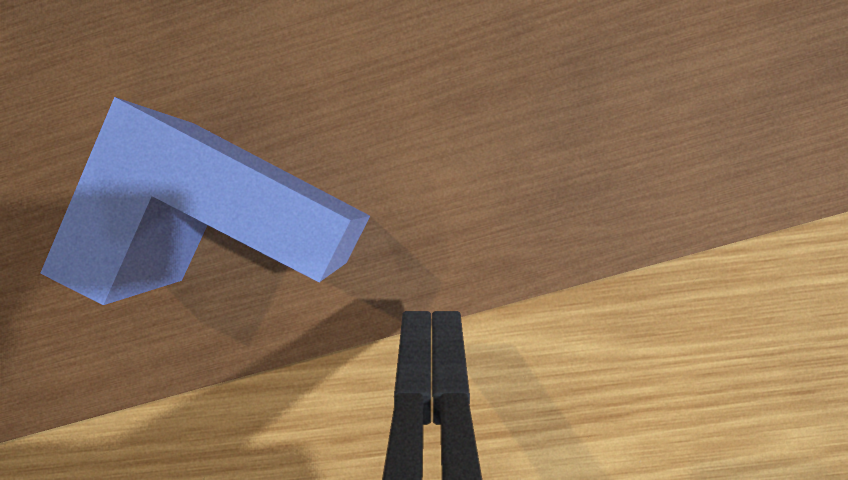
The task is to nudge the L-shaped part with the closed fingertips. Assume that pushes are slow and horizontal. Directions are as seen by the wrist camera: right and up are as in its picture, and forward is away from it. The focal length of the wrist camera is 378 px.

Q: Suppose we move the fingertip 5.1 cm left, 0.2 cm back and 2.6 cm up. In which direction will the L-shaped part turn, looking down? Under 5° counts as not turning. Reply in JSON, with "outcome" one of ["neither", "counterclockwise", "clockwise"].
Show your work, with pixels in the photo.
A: The push goes from [431, 324] to [264, 239].
In the photo, it goes mostly left.
The center of mass is at [213, 205]. Projected to the push's height, it's at [198, 205].
The push's line passes through the center of mass.
Pushing left, through the center of mass, slides it with almost no turn.
Answer: {"outcome": "neither"}

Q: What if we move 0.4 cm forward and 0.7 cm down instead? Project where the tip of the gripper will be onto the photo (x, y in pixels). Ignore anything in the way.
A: [431, 344]

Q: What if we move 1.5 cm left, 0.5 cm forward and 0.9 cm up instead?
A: [383, 292]

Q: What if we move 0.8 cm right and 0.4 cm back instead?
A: [458, 327]

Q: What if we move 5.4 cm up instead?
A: [431, 148]
